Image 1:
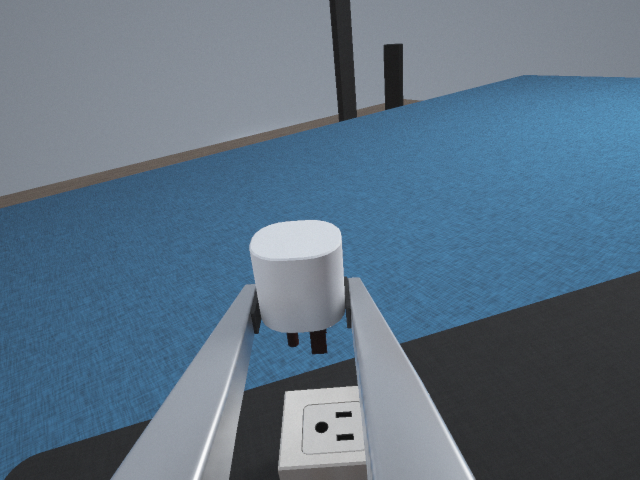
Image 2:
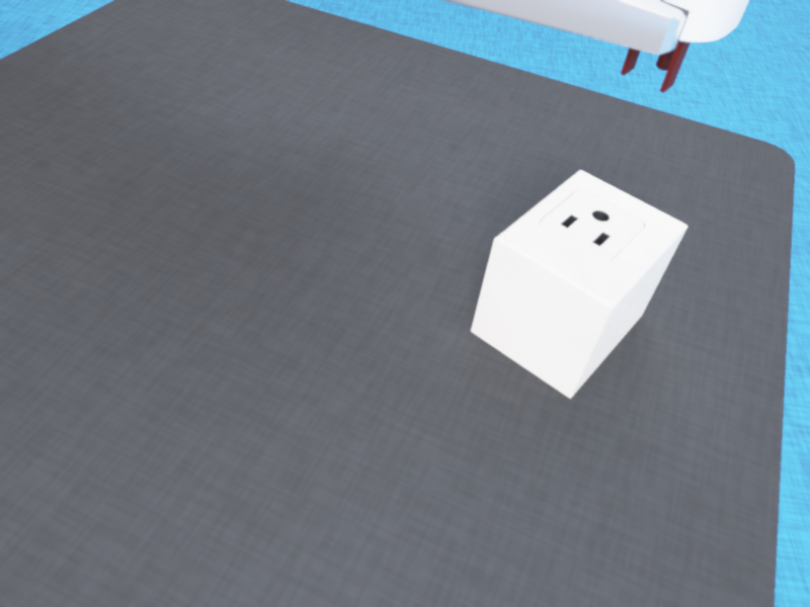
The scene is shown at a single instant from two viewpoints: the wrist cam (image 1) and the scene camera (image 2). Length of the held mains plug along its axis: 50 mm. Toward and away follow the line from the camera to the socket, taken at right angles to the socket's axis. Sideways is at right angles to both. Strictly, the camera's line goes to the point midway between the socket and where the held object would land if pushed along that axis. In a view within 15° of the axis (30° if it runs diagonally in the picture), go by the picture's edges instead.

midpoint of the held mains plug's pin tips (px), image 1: (307, 343)
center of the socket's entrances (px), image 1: (333, 426)
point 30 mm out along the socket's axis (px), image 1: (327, 381)
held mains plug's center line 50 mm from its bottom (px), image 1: (295, 238)
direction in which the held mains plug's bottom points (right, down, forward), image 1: [0.07, 0.89, 0.46]
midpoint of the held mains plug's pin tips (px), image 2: (654, 74)
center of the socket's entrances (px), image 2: (592, 223)
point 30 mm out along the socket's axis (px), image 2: (620, 150)
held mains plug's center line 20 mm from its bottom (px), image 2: (679, 7)
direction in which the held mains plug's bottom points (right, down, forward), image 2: [-0.07, 0.67, 0.74]
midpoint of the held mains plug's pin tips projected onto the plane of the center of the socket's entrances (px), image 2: (599, 214)
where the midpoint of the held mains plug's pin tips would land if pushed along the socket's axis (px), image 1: (320, 428)

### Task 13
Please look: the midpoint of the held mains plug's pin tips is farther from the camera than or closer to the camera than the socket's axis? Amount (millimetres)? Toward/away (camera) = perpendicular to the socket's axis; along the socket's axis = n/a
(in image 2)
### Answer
farther, 6.4 mm

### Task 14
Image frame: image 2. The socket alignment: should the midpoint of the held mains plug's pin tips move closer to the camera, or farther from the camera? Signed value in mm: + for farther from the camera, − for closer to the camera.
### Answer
-6.4

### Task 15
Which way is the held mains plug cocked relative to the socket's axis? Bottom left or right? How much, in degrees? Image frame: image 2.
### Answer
right, 1°

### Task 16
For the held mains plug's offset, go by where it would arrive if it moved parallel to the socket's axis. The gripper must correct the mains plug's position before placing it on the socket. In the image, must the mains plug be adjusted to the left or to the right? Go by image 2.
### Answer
To the left

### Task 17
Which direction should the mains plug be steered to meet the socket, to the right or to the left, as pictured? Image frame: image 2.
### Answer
It should be steered to the left.

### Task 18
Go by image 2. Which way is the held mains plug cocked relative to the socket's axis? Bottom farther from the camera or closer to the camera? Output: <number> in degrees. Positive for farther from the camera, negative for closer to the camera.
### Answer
2
